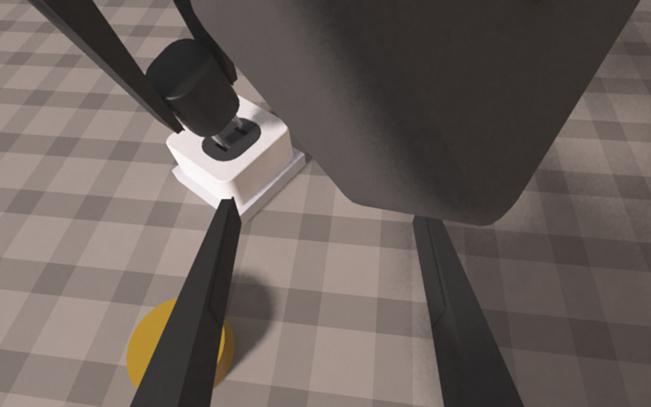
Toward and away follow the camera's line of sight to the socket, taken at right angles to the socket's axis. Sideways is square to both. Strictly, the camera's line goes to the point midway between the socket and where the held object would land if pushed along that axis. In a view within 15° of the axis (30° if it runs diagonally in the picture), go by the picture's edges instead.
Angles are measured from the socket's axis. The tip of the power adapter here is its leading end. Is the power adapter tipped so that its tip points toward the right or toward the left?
Its tip points toward the right.
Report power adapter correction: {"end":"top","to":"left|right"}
{"end":"top","to":"right"}
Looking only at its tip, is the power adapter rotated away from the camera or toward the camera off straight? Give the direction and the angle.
Away from the camera, 13°
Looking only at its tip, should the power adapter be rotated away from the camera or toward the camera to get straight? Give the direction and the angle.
Toward the camera, 13°
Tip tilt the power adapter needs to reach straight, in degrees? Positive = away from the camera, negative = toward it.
-13°
